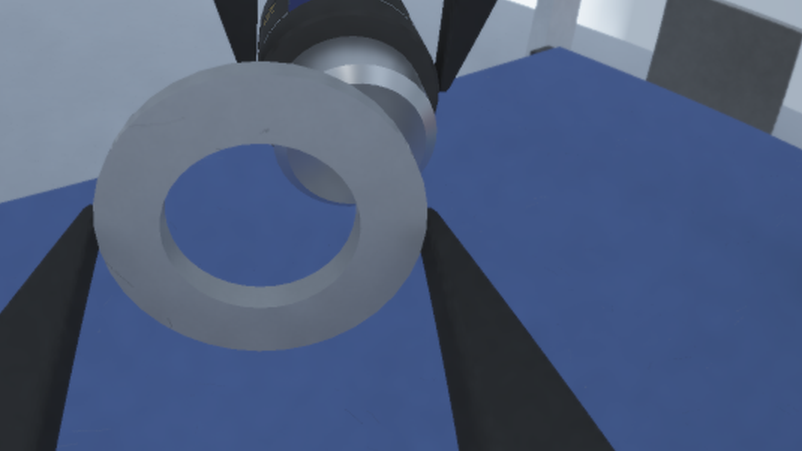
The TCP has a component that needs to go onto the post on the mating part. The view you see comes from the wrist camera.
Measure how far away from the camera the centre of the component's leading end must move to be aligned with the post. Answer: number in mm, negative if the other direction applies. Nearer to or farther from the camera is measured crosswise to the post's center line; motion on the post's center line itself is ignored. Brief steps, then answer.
Leading end at (260, 213), post at (357, 147)
Gap along the axis ≈ 10.0 mm
Pushed straight on, it lands at (262, 172)
Its miss has a component of 18.5 px further from the camera
Scale that way ≈ 5.78 px/mm
Offset = 18.5 / 5.78 = 3.2 mm
Answer: -3.2
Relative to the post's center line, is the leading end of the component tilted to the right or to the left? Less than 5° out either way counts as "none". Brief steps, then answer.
Leading end at (260, 213)
10 mm back along its center line: (259, 258)
If it were straight, that would be at (257, 263)
The difference has a component of 2.9 px to the right
At about 8.28 px/mm, that's 2.9 / 8.28 = 0.4 mm
Its back end leans asin(0.4 / 10) = 2° that way, so its leading end points to the left
Answer: none
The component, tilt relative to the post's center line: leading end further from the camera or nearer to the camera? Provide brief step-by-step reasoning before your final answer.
Leading end at (260, 213)
10 mm back along its center line: (259, 258)
If it were straight, that would be at (257, 263)
The difference has a component of 4.4 px nearer to the camera
At about 6.15 px/mm, that's 4.4 / 6.15 = 0.7 mm
Its back end leans asin(0.7 / 10) = 4° that way, so its leading end points further from the camera
Answer: Further
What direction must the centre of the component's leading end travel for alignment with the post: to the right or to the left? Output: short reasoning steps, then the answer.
Leading end at (260, 213), post at (357, 147)
Gap along the axis ≈ 10.0 mm
Pushed straight on, it lands at (262, 172)
Its miss has a component of 96.3 px to the left
Scale that way ≈ 6.88 px/mm
Offset = 96.3 / 6.88 = 14.0 mm
Answer: Right
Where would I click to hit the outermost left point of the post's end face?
(287, 152)
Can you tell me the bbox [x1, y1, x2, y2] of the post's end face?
[287, 84, 426, 203]
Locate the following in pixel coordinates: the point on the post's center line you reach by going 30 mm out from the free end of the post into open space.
(384, 295)
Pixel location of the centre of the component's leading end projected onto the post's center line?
(364, 187)
